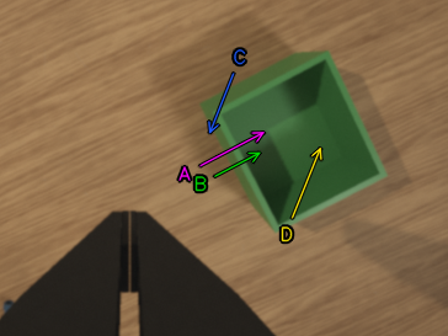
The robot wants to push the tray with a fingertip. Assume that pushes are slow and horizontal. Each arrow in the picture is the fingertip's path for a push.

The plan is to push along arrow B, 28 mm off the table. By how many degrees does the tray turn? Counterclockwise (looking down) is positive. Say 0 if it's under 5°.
0
